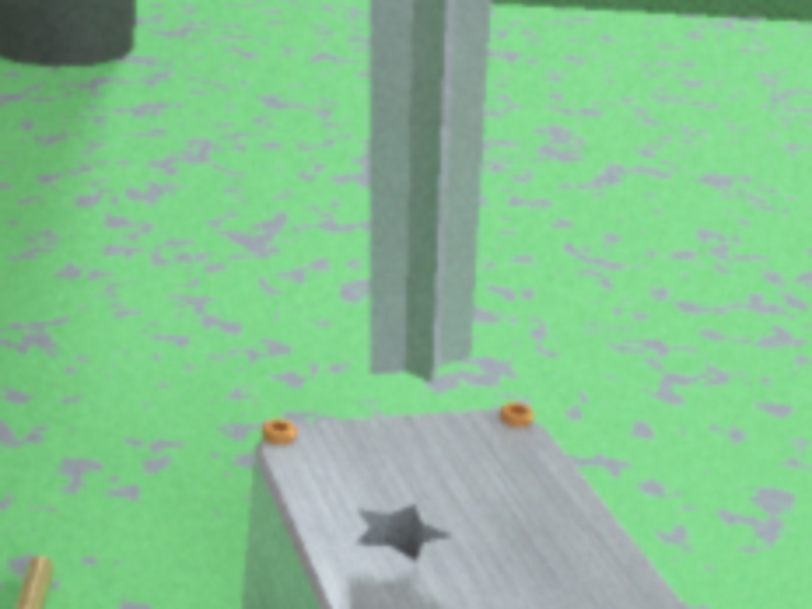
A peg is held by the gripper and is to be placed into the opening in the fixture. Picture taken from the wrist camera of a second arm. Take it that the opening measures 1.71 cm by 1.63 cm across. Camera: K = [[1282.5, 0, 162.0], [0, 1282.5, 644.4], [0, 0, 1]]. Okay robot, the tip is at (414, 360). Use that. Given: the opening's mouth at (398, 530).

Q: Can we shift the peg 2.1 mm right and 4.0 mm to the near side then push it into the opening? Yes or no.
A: No. Tilt the peg's tail end 7.1° right, pivoting on its tip. Then make that move, and push it straight in.

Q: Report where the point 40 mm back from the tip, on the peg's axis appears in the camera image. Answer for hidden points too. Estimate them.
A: (421, 87)

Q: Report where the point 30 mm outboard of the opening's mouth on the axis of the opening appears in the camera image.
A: (427, 365)

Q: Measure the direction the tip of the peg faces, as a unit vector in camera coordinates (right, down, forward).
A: [0.10, 0.77, 0.64]

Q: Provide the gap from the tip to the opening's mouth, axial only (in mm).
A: 28.6 mm

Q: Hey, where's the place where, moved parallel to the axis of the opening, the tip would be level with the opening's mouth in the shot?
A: (388, 515)
